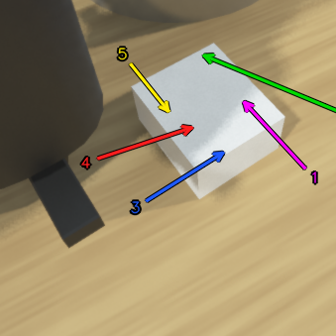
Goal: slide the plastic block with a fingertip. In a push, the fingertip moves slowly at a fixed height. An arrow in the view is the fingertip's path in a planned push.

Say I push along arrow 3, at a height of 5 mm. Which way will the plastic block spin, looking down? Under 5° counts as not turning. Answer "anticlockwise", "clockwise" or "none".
anticlockwise
